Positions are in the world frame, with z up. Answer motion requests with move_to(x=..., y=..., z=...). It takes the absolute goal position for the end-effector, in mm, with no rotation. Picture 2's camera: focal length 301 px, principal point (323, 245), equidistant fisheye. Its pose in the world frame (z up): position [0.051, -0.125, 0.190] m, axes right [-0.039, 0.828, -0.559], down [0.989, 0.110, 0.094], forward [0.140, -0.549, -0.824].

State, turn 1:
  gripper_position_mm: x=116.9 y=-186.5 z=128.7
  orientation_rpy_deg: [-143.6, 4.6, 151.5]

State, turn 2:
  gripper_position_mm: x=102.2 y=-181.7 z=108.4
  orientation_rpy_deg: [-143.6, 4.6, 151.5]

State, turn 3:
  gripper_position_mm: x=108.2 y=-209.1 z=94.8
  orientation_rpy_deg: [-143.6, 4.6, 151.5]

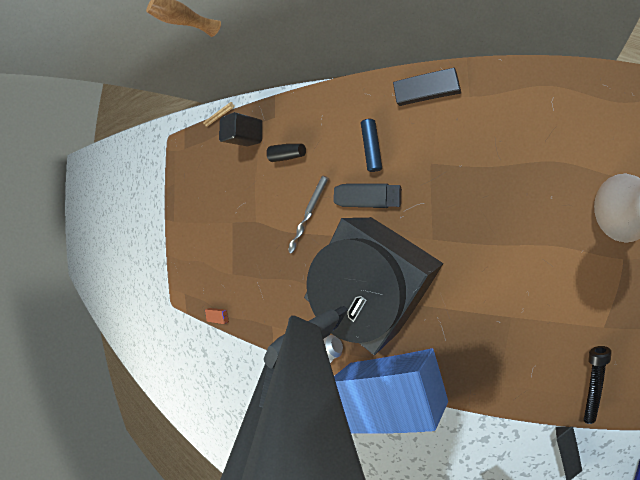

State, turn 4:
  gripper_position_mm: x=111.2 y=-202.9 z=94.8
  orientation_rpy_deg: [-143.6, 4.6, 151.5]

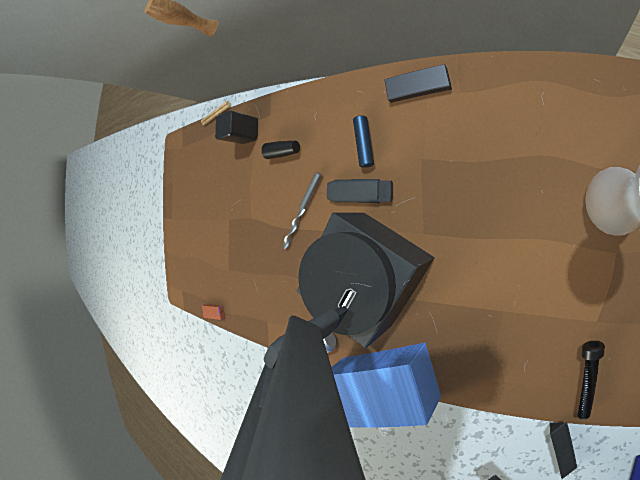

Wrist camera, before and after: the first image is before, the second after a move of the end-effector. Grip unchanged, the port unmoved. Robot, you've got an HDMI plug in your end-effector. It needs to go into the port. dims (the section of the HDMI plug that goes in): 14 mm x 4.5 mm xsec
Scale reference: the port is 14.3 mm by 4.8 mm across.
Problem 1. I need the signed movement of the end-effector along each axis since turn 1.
x=-5.7 y=-16.4 z=-33.9
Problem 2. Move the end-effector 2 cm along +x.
move_to(x=131.2, y=-202.9, z=94.8)
